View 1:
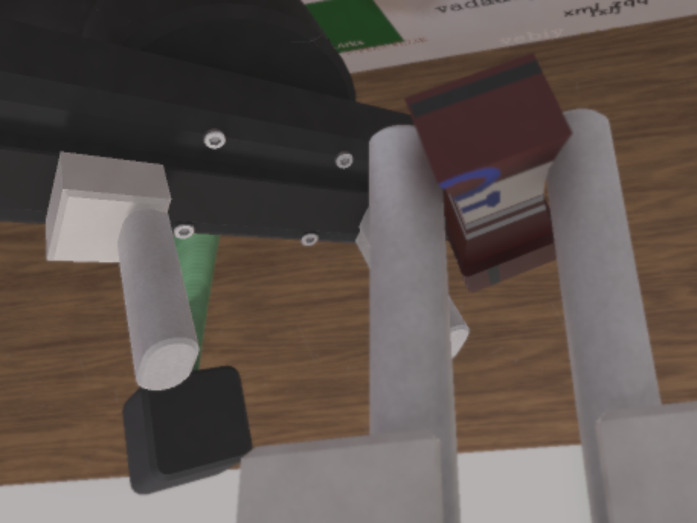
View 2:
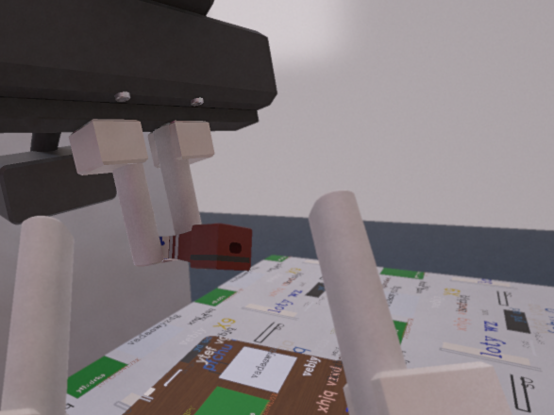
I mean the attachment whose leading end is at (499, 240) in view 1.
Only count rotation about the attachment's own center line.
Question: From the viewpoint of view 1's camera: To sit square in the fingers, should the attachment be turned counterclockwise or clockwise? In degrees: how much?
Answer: clockwise, 17 degrees
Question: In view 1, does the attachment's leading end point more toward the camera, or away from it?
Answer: away
